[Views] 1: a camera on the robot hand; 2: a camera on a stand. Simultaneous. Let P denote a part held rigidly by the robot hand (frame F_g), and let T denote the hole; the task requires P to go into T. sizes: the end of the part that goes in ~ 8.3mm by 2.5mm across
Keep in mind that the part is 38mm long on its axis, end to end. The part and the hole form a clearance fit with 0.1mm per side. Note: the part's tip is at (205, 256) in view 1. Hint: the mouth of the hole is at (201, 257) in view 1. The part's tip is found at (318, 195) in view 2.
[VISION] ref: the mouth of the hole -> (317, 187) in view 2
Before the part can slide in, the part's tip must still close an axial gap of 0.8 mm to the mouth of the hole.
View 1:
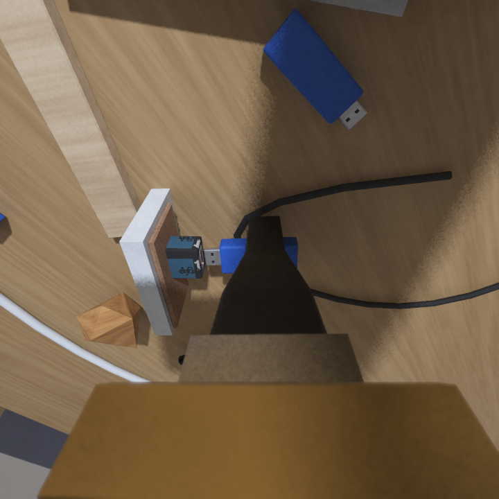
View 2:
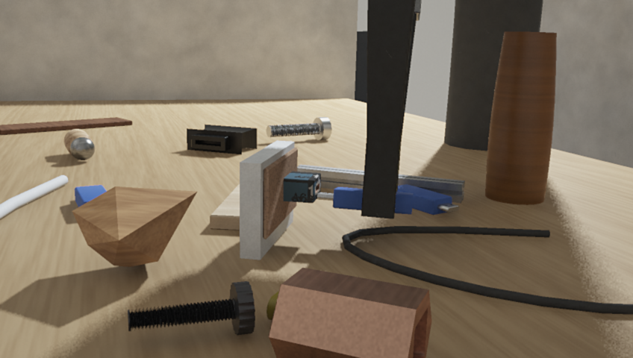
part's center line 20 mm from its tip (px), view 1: (252, 255)
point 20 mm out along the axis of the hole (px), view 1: (250, 258)
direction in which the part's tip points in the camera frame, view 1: [-1.00, 0.03, 0.06]
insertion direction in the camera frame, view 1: [-1.00, -0.01, 0.06]
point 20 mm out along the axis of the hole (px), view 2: (365, 191)
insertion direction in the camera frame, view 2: [-0.98, -0.07, 0.19]
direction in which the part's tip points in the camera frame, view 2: [-0.99, -0.08, 0.15]
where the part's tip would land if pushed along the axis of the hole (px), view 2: (316, 195)
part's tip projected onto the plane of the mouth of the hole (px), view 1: (203, 256)
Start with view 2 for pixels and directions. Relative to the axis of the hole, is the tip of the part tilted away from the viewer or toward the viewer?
toward
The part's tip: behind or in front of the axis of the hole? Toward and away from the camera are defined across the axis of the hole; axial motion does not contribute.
in front
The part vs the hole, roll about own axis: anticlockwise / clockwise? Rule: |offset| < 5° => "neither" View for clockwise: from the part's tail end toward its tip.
clockwise
